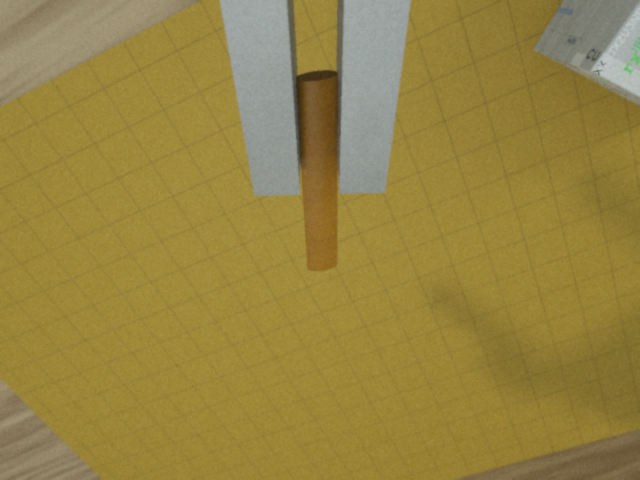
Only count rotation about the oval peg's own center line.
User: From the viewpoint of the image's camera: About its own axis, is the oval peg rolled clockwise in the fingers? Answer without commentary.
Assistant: no
